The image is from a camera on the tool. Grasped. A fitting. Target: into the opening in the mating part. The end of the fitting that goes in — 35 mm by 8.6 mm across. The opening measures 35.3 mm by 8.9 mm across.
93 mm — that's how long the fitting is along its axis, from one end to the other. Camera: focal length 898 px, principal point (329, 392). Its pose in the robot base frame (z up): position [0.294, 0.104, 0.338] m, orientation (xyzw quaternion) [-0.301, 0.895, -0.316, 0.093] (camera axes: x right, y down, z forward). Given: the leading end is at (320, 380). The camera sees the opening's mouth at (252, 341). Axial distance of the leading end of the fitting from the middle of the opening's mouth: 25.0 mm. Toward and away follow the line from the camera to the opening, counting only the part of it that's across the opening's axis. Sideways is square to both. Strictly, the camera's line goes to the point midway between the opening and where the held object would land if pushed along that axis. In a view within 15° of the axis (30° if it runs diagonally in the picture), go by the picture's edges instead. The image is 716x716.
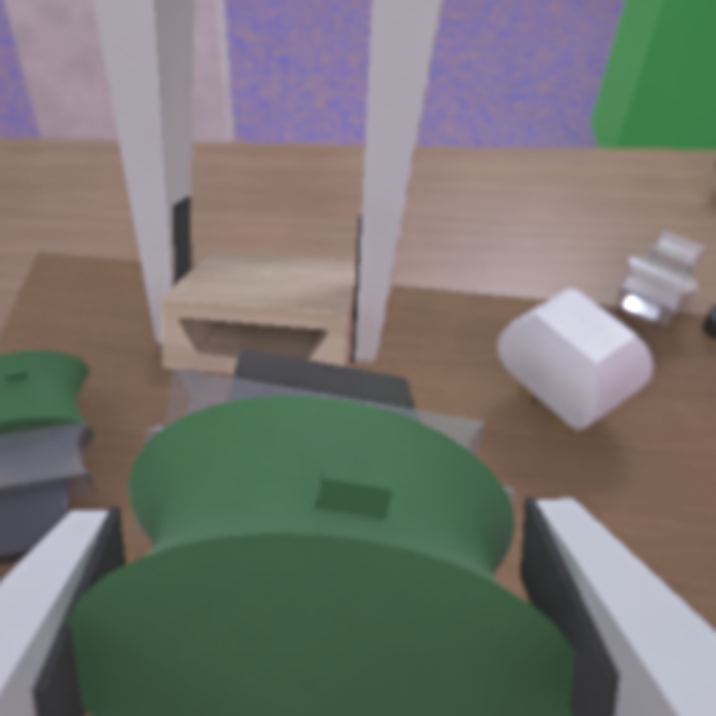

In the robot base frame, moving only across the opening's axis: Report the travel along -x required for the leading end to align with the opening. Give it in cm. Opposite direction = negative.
-1.67

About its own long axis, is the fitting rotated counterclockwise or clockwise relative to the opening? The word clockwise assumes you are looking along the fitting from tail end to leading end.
Clockwise

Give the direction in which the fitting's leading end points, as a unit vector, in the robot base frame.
[0.52, -0.69, -0.50]

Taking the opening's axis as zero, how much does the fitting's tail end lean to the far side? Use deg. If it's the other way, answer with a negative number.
-4

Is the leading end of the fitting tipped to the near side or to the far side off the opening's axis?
Far side

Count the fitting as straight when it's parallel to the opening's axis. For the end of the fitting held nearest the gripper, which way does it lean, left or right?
right

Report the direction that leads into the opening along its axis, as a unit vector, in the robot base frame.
[0.40, -0.77, -0.49]

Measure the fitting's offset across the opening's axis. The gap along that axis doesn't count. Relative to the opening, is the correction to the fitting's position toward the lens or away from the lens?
Away from the lens

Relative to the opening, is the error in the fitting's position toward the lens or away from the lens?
Toward the lens

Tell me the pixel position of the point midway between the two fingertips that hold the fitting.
(323, 541)

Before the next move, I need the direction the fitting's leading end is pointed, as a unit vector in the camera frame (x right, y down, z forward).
[-0.02, -0.36, 0.93]

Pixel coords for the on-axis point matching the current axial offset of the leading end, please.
(227, 378)

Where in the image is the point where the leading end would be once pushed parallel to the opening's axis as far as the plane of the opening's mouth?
(335, 342)
